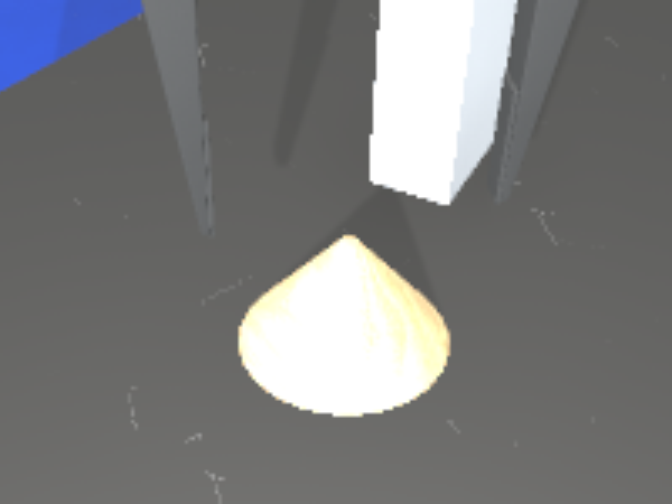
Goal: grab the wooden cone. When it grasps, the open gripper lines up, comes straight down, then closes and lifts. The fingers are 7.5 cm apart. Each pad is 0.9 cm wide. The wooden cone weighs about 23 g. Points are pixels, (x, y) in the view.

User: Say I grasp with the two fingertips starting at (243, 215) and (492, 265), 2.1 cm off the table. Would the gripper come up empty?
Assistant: Yes
